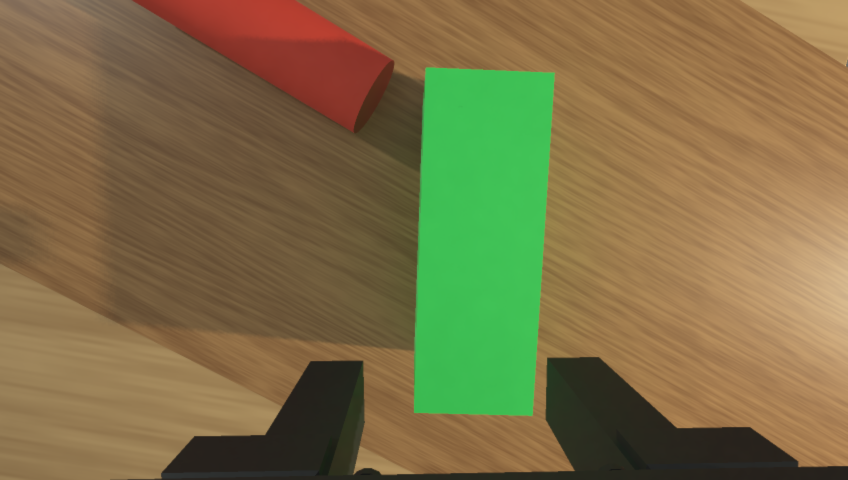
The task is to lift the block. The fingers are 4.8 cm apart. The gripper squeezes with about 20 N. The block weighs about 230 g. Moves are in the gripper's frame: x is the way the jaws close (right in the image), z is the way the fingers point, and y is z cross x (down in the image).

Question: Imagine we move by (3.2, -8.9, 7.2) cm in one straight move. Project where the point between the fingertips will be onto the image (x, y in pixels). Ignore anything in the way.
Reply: (519, 98)

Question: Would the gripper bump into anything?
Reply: Yes
